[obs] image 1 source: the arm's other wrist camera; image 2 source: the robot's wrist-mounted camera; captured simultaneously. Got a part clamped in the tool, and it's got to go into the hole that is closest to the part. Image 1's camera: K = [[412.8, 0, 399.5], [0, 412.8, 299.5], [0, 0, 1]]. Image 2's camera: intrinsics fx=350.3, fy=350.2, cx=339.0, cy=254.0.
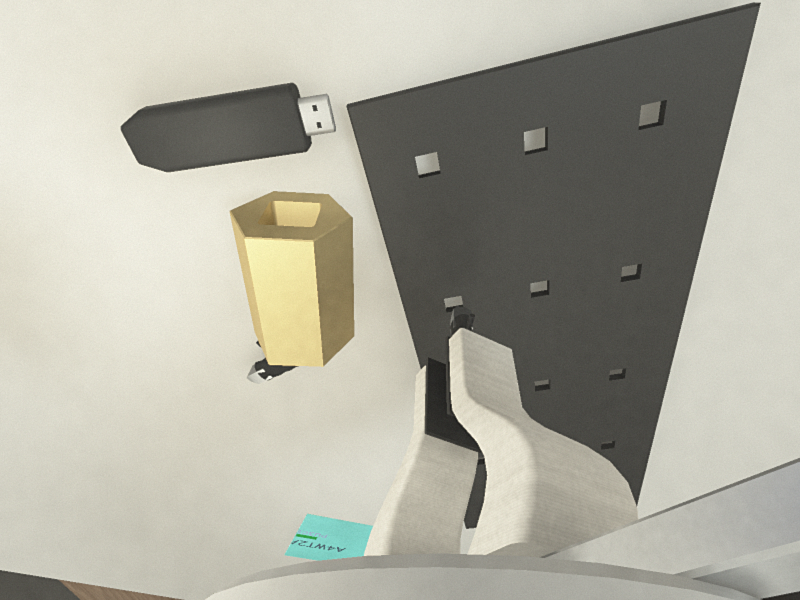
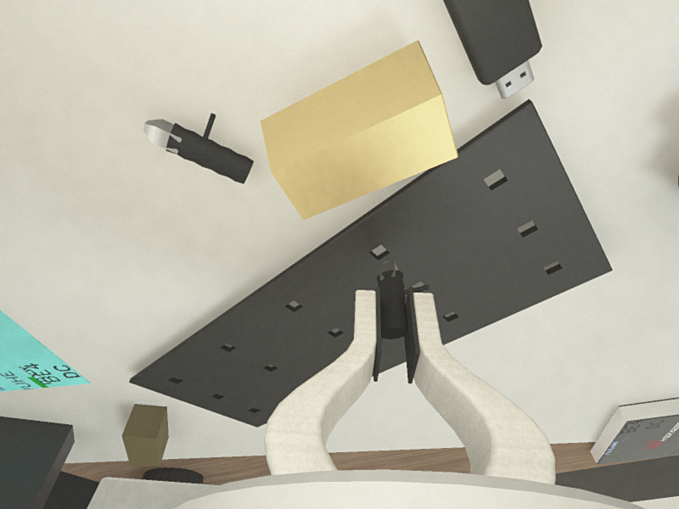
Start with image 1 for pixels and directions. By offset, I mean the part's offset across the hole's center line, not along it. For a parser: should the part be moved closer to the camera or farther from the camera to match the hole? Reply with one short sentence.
It should be moved farther from the camera.
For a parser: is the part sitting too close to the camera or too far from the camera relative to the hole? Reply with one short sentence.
It is too close to the camera.
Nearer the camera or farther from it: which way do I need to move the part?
Farther from it.
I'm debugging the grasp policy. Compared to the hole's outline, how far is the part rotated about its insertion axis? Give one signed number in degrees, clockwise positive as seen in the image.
19°
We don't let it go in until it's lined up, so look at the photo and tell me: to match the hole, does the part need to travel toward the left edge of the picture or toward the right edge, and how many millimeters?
Toward the left edge, 1.6 mm
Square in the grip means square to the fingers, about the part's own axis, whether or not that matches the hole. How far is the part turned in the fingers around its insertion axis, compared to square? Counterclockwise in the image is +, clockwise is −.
22°
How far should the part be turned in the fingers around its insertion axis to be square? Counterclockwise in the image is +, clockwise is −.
-22°
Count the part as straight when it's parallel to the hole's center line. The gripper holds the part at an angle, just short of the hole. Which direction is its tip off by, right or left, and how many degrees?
Right, 5 degrees
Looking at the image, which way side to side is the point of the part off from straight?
Right
